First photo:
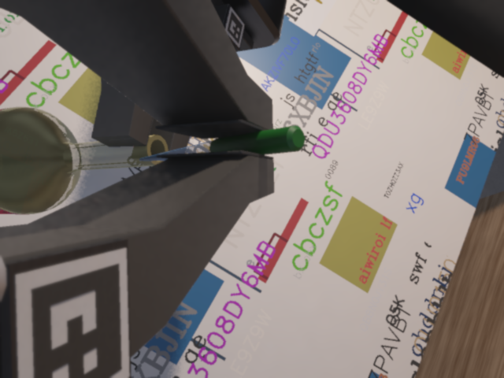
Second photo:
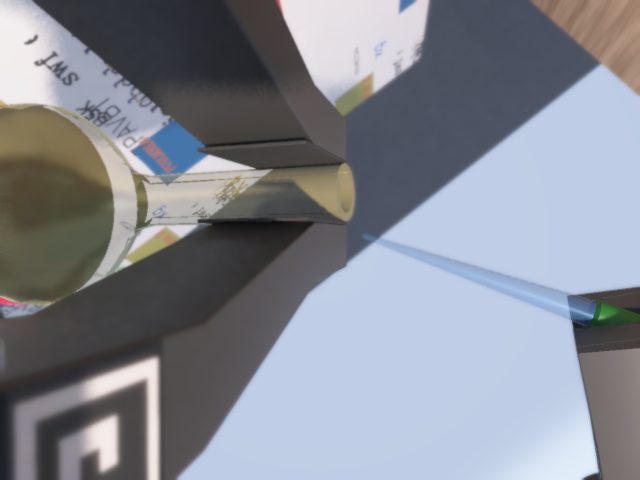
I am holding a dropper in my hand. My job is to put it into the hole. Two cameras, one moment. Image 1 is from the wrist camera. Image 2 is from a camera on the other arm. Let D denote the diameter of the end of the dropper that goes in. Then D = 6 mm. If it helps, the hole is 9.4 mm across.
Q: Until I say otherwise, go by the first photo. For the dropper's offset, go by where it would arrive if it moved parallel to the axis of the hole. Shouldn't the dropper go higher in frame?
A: Yes

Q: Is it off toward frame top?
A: No

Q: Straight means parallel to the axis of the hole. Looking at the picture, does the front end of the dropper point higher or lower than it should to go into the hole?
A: lower

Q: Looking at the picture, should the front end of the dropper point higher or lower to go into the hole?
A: higher

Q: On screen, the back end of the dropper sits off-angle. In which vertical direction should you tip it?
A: Down

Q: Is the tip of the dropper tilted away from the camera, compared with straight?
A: Yes

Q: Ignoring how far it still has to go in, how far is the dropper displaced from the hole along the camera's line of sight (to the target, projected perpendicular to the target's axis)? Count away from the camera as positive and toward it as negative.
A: -12.4 mm

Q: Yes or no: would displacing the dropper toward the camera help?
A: No
